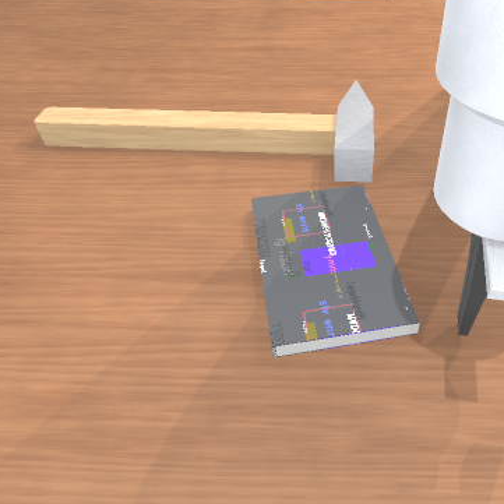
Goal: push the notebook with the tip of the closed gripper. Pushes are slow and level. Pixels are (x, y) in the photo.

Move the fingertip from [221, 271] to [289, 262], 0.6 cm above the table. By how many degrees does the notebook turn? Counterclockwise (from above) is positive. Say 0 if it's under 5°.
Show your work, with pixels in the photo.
In the photo, it goes mostly right.
The center of mass is at [324, 258].
The push's line passes through the center of mass.
Pushing right, through the center of mass, slides it with almost no turn.
Answer: 0
